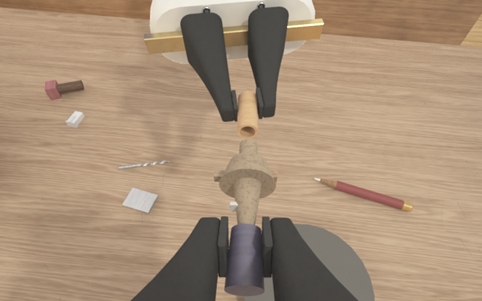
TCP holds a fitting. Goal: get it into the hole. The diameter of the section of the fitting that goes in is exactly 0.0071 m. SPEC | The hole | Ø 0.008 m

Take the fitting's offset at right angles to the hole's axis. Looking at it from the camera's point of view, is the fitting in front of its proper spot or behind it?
front
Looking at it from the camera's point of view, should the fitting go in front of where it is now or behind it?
behind
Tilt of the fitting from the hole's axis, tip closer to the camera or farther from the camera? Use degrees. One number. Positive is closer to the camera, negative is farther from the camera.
2
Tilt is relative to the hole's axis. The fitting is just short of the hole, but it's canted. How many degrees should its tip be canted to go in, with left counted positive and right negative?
+2°
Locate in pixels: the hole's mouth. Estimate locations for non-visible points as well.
[247, 131]
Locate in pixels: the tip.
[248, 144]
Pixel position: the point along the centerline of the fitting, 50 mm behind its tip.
[244, 276]
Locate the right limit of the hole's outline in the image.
[255, 131]
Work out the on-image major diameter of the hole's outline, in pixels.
15 px
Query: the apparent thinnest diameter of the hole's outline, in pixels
11 px
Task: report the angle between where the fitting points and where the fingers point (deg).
29°
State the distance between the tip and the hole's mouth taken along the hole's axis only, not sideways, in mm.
30.1 mm
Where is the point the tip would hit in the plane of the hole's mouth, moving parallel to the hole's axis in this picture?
[248, 96]
